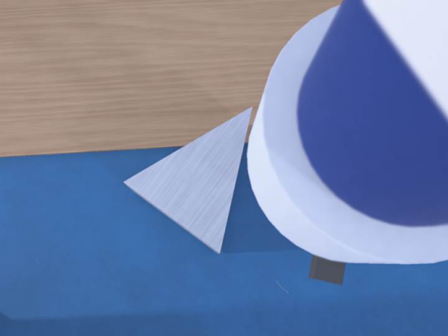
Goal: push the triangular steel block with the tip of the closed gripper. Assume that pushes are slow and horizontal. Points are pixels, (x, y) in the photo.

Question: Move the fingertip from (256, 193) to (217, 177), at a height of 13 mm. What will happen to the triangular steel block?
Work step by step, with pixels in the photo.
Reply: In the photo, it goes mostly left.
The center of mass is at (199, 184).
The push's line passes above the center of mass.
Pushing left, above the center of mass, turns it counterclockwise.
Answer: It slides, and turns counterclockwise by about 10° (seen from above).
